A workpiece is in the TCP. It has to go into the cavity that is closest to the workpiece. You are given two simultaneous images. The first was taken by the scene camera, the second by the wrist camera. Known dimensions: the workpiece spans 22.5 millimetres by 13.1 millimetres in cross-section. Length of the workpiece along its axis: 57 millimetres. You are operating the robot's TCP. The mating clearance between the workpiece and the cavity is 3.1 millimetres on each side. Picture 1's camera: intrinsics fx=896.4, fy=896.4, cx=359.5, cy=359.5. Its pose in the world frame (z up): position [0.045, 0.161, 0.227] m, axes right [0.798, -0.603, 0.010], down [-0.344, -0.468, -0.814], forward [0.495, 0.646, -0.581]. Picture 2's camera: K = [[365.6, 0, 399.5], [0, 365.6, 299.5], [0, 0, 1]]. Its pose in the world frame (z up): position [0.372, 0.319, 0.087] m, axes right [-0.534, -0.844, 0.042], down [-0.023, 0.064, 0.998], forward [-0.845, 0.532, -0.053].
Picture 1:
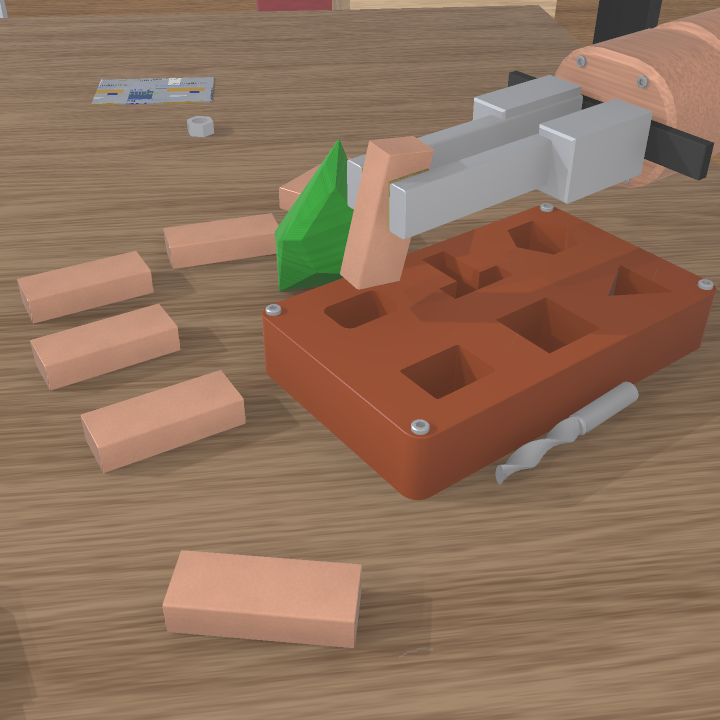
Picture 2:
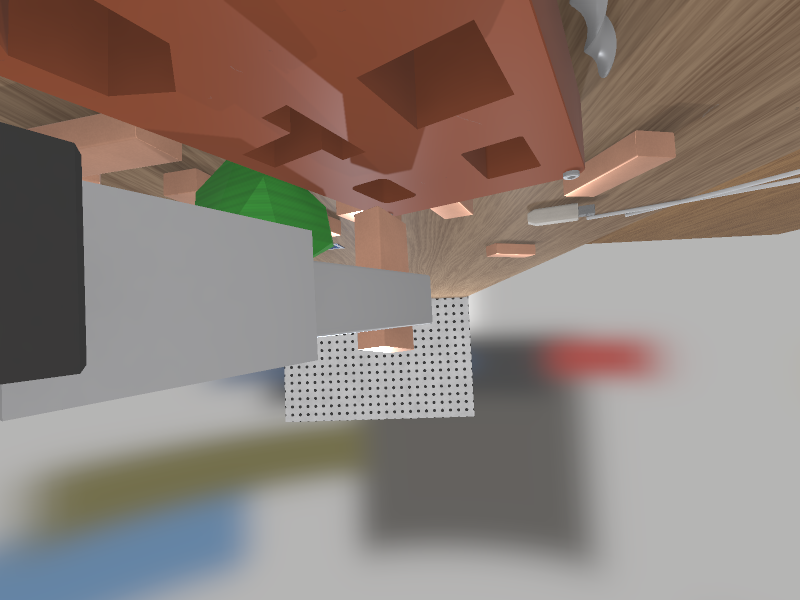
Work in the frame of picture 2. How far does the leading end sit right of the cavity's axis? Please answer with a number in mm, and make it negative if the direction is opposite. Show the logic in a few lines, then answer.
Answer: Leading end at (380, 219), cavity at (385, 192)
Gap along the axis ≈ 13.6 mm
Pushed straight in, it lands at (379, 189)
Its miss has a component of 5.4 px left
Scale that way ≈ 2.23 px/mm
Offset = 5.4 / 2.23 = 2.4 mm
Answer: -2.4
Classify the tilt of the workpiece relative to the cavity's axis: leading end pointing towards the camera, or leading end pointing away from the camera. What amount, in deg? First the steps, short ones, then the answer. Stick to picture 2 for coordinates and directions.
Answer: If it were straight, the workpiece would be seen about 74° from end-on
It's seen about 63° from end-on
Its back end leans 74 - 63 = 11° towards the camera, so its leading end points away from the camera
Answer: Away, 11°
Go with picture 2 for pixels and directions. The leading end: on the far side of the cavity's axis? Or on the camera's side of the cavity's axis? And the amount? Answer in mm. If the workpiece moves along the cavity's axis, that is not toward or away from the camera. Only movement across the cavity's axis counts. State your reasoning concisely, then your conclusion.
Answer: Picture 2: leading end at (380, 219), cavity at (385, 192)
Picture 1: leading end at (370, 277), cavity at (361, 308)
Let g be the gap along the axis, d the offset away from picture 2's camera, and s the offset to the right in picture 2
s ≈ -2.4 mm
In picture 2 it looks 11.7 mm out along the axis: 0.94 g + 0.34 d = 11.7
In picture 1 it looks 3.3 mm across the axis (right is positive): -1.0 d + 0.06 s = 3.3
Solving: g = 13.7 mm, d = -3.4 mm
Answer: Camera's side, 3.4 mm
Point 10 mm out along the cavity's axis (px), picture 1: (361, 288)
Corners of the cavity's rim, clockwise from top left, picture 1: (319, 309), (374, 288), (403, 307), (347, 330)
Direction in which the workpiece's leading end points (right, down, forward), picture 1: [-0.20, 0.80, 0.57]
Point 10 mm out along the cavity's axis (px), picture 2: (386, 213)
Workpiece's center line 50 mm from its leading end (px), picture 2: (386, 331)
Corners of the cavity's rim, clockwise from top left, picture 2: (348, 187), (384, 177), (419, 195), (385, 204)
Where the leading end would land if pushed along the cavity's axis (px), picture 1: (369, 305)
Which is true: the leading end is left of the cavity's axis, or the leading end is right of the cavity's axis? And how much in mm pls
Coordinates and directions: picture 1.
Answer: Right, 3.3 mm
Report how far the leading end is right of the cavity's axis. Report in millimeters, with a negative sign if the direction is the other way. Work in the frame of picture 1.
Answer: 3.3
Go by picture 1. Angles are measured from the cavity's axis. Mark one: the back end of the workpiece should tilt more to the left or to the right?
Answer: left
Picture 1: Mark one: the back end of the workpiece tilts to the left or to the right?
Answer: right
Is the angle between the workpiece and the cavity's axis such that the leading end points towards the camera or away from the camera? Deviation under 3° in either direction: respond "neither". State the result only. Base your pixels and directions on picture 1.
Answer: neither
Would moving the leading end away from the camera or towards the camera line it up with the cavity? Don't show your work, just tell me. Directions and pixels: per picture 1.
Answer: Towards
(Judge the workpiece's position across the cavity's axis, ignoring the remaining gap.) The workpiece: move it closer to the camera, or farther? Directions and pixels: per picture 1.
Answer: Closer
